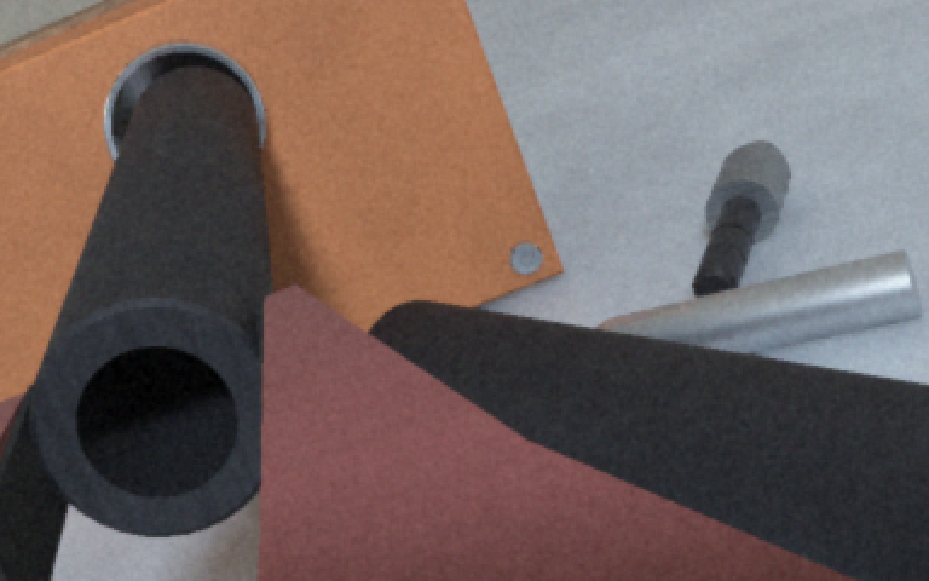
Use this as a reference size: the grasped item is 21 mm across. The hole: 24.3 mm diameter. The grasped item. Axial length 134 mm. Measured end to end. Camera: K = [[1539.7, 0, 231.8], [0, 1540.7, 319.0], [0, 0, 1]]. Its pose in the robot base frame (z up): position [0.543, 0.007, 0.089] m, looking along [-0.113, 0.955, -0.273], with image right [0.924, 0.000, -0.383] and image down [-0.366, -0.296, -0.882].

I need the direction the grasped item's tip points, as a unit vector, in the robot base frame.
[0.00, 1.00, 0.00]

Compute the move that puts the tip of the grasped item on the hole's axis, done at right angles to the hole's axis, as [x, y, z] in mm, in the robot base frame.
[-1.4, 0.0, 1.2]

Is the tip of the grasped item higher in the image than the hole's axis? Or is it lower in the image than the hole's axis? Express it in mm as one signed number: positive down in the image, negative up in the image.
+1
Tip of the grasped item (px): (194, 130)
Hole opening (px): (184, 125)
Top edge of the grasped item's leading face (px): (194, 66)
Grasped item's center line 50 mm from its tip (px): (186, 197)
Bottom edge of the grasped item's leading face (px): (195, 192)
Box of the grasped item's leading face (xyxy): [131, 66, 258, 192]
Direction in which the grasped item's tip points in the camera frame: [0.00, -0.30, 0.96]

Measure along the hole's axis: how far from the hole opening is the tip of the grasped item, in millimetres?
Can't tell exactly when looking along the axis: about 0 to 10 mm. A side view would help.
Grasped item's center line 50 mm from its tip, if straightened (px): (186, 197)
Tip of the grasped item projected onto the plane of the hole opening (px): (195, 129)
